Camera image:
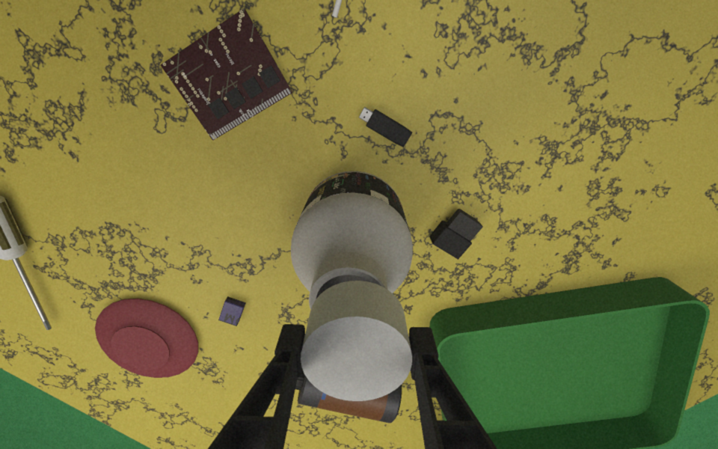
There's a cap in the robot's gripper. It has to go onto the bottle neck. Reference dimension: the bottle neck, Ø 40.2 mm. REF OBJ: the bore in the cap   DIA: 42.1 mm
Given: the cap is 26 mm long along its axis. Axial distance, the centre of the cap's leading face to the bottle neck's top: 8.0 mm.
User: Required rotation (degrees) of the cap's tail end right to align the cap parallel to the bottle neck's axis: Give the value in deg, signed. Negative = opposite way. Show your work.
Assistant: Leading end at (357, 320)
20 mm back along its center line: (356, 351)
If it were straight, that would be at (356, 351)
The difference has a component of 0.1 px right
At about 2.32 px/mm, that's 0.1 / 2.32 = 0.0 mm
Its tail end leans asin(0.0 / 20) = 0° that way
So: 0
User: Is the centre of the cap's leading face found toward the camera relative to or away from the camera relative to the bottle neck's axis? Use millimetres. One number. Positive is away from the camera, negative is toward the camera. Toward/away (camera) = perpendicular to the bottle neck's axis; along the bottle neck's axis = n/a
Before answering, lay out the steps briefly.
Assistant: Leading end at (357, 320), bottle neck at (348, 303)
Gap along the axis ≈ 8.0 mm
Pushed straight on, it lands at (357, 310)
Its miss has a component of 7.0 px away from the camera
Scale that way ≈ 1.63 px/mm
Offset = 7.0 / 1.63 = 4.3 mm
So: 4.3
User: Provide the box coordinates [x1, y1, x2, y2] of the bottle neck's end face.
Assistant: [310, 270, 386, 333]
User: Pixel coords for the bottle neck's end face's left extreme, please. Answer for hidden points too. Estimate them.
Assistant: (310, 301)
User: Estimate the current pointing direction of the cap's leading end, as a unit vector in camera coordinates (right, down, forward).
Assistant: [0.01, -0.40, 0.92]
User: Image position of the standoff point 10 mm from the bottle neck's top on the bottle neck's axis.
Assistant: (347, 316)
